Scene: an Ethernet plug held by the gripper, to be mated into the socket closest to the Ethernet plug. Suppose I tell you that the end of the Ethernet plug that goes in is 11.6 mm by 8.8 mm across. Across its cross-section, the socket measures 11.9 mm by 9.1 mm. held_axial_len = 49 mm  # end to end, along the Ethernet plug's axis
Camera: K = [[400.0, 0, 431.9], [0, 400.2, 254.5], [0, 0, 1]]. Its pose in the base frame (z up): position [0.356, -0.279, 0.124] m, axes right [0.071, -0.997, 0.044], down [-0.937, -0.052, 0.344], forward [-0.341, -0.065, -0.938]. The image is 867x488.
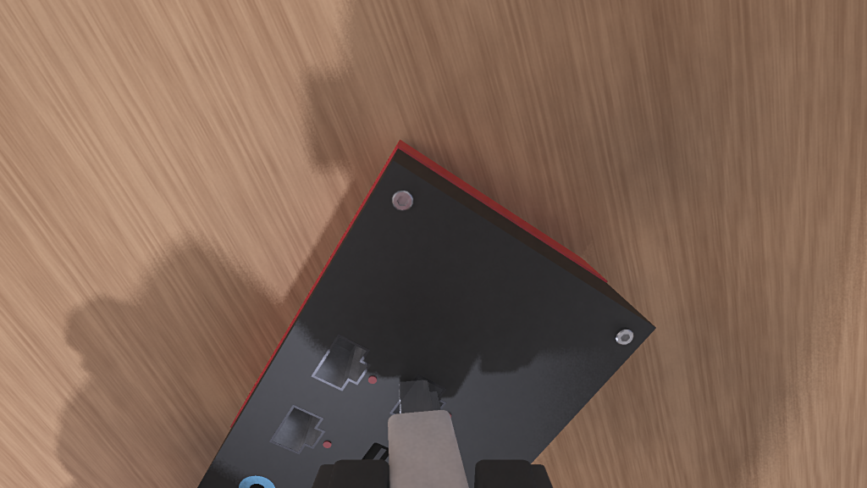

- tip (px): (413,401)
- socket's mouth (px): (417,401)
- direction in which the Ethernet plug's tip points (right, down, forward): [-0.13, -0.27, 0.95]
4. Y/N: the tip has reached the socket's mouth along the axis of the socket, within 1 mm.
yes
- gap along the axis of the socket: 0.8 mm
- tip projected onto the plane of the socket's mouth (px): (413,399)
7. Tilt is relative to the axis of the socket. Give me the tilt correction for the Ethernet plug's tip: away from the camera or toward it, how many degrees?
Toward the camera, 4°
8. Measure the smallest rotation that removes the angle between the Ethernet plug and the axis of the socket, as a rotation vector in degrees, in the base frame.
[-5, -5, 0]
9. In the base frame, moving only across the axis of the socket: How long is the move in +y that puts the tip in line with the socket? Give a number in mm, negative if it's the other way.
-1.1
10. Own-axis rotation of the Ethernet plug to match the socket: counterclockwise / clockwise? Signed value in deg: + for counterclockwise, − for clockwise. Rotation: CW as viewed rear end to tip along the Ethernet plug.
-33
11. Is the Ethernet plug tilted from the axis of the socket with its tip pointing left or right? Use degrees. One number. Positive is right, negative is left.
-5
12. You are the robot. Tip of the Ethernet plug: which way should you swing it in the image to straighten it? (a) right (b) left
a
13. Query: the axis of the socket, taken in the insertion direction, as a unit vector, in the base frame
[0.00, 0.00, -1.00]
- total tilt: 6°
